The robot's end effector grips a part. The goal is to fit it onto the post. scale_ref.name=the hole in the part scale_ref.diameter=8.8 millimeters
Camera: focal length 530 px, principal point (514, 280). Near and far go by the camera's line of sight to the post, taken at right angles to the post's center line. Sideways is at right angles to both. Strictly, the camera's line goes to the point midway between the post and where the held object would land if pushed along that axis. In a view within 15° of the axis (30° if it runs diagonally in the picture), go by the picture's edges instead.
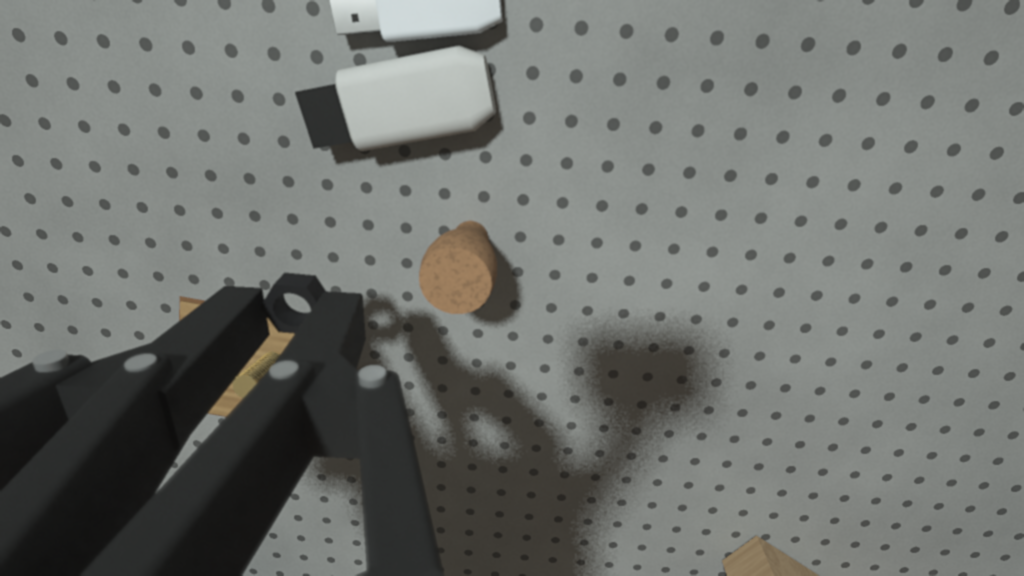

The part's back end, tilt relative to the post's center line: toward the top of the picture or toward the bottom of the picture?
Down
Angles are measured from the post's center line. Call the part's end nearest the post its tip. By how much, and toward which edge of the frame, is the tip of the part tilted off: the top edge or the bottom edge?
9.5° toward the top edge
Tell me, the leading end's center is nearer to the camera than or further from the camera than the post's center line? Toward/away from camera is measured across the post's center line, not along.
Nearer
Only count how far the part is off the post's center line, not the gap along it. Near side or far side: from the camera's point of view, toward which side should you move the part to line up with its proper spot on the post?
Far side
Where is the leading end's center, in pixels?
(302, 296)
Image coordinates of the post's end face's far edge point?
(236, 394)
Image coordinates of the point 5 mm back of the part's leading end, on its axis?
(294, 306)
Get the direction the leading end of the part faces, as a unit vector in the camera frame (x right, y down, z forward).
[0.00, -0.43, 0.90]
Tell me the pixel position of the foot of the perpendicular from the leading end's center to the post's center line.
(205, 421)
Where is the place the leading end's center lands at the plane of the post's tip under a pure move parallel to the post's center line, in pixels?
(331, 276)
